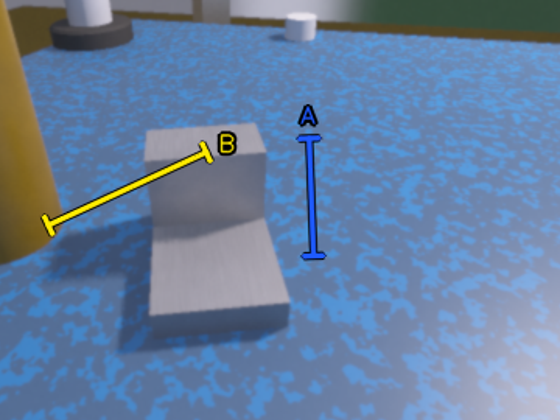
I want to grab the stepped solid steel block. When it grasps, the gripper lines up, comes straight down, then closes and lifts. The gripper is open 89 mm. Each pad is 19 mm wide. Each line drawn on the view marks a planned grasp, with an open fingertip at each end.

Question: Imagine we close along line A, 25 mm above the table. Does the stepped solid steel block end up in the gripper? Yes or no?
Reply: No
